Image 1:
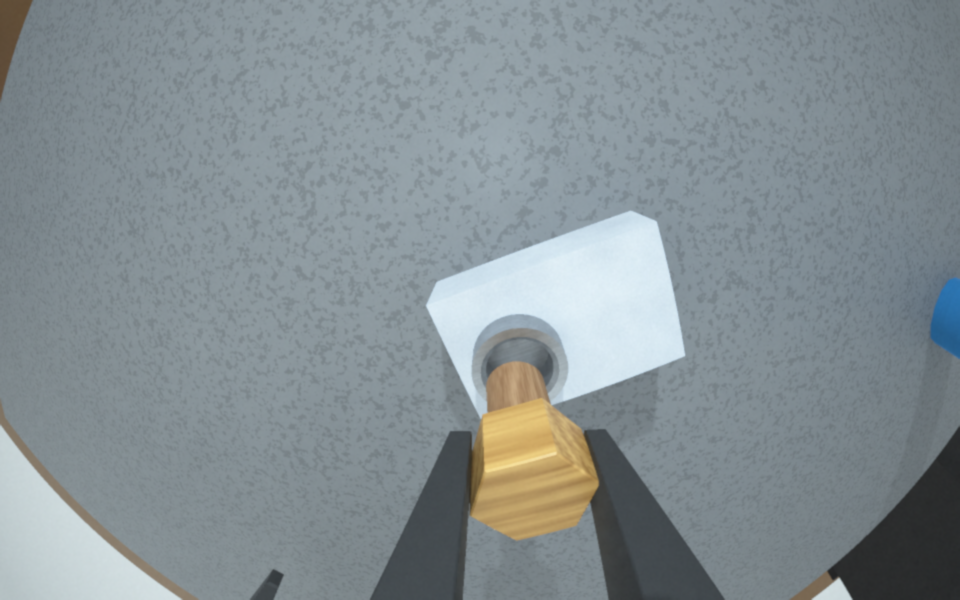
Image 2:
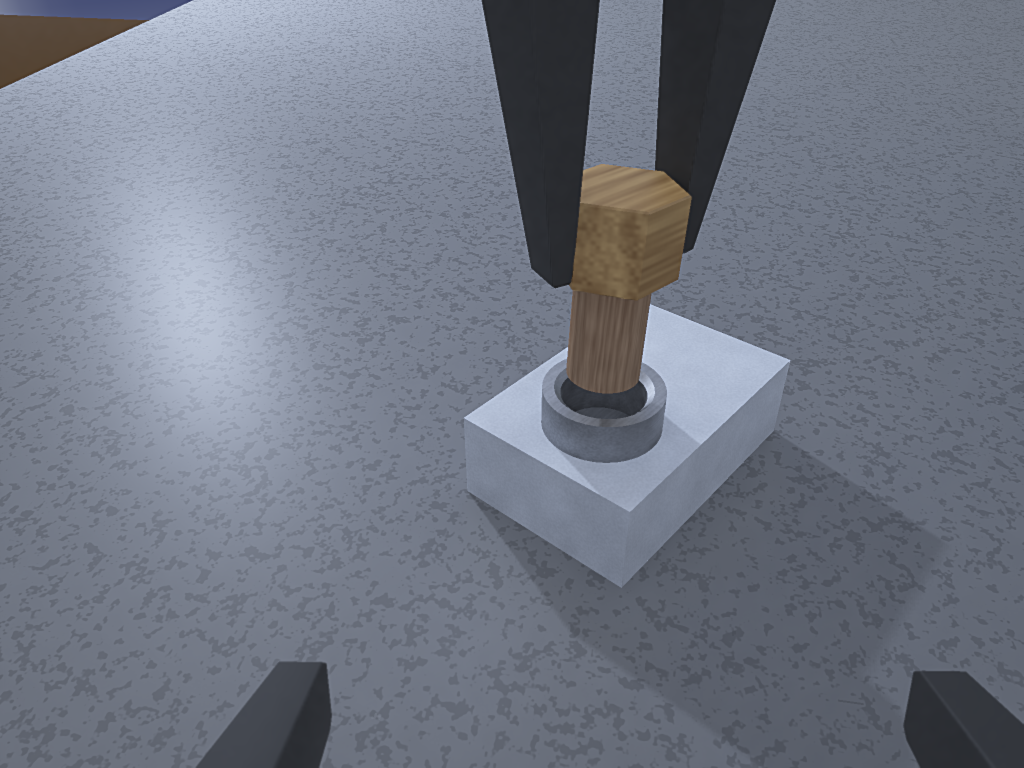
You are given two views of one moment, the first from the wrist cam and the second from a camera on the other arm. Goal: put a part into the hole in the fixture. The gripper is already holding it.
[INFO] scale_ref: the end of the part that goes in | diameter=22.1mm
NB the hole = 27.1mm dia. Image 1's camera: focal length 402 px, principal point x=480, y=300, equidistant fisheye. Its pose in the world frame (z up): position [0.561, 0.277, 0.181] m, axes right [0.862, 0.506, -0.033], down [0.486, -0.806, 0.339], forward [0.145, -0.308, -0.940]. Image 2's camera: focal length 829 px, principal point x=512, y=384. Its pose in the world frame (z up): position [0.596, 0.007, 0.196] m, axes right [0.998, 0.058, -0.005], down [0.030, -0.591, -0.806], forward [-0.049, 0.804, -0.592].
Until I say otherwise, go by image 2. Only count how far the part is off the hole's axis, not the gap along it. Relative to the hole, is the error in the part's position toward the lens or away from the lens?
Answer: Toward the lens
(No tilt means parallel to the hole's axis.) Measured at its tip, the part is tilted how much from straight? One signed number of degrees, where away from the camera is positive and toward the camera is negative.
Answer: -2°
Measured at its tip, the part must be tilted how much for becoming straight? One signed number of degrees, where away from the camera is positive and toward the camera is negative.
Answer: +2°
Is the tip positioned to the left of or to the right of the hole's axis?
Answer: left
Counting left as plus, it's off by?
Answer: 0.8 mm
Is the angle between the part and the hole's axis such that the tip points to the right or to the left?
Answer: left
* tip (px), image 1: x=515, y=387
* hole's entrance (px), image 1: x=520, y=372
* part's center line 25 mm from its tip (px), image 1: x=522, y=426
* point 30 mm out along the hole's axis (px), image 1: x=525, y=417
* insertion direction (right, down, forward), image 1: [0.03, -0.34, 0.94]
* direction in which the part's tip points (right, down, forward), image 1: [-0.01, -0.33, 0.94]
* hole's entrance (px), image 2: x=604, y=387
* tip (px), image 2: x=602, y=372
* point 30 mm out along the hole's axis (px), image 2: x=610, y=304
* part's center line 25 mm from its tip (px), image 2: x=611, y=299
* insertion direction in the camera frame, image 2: [0.00, 0.81, 0.59]
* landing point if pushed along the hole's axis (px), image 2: x=601, y=393
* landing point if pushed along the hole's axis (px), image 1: x=514, y=376
